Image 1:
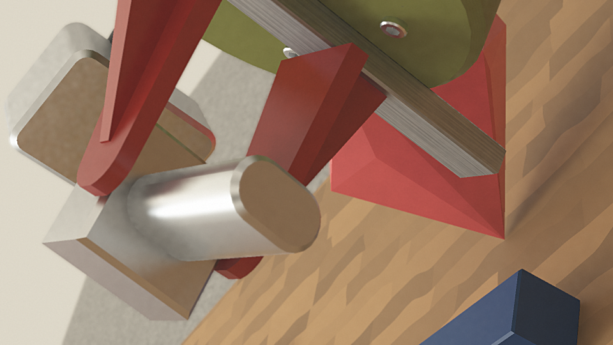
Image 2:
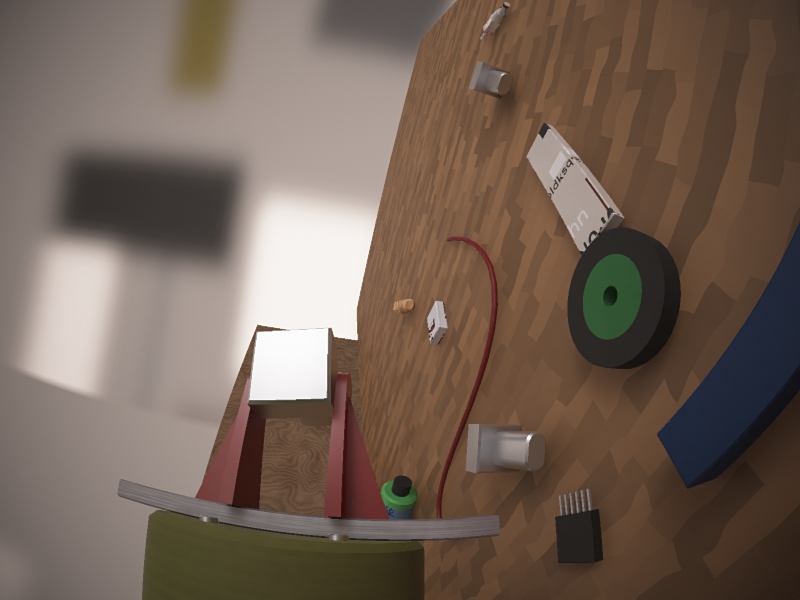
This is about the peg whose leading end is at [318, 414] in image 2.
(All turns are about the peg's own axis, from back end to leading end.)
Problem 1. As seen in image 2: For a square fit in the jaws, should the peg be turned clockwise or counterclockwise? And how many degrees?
5° clockwise
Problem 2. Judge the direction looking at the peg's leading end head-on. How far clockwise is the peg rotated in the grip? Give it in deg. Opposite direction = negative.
5
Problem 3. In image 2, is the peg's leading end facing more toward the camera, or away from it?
Away
